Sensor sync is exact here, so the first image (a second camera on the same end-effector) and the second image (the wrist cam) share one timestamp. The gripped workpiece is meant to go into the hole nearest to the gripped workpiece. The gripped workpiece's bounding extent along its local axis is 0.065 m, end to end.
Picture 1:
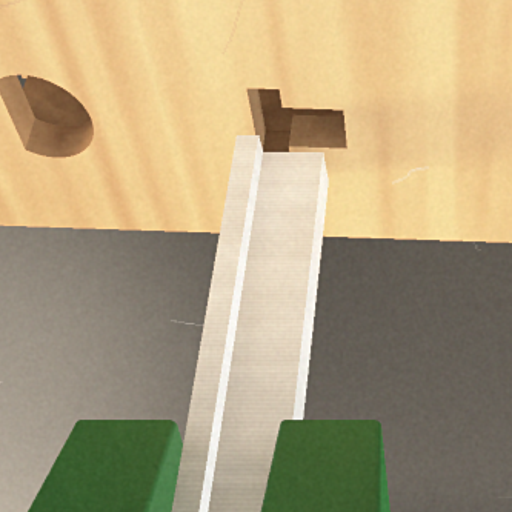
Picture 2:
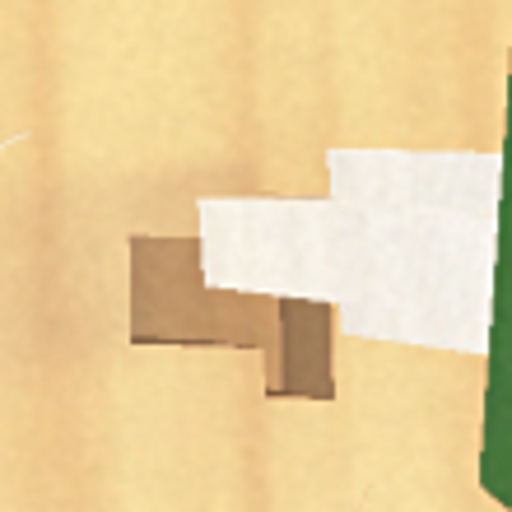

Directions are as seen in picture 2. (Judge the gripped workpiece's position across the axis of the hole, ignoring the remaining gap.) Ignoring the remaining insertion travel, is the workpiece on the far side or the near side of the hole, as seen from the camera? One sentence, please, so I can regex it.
It is on the far side.
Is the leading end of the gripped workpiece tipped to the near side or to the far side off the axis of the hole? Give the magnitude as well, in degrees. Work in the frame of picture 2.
0 degrees
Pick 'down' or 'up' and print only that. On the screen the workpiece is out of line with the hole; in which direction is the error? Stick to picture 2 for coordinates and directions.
up
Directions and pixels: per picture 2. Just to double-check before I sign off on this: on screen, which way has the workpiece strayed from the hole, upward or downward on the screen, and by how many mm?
Upward, 3 mm
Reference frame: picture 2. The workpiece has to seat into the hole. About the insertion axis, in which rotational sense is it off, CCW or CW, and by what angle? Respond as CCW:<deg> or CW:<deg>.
CCW:3
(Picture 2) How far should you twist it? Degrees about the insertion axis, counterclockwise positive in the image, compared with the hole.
-3
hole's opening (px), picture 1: [299, 127]
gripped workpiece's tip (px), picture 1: [285, 165]
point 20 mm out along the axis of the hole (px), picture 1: [278, 288]
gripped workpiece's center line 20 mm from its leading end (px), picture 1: [263, 328]
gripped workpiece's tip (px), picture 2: [289, 241]
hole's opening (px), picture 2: [230, 293]
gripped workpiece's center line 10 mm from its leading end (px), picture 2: [417, 253]
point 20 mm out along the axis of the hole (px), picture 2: [491, 327]
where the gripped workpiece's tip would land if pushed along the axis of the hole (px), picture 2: [261, 238]
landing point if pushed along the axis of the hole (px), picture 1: [288, 147]
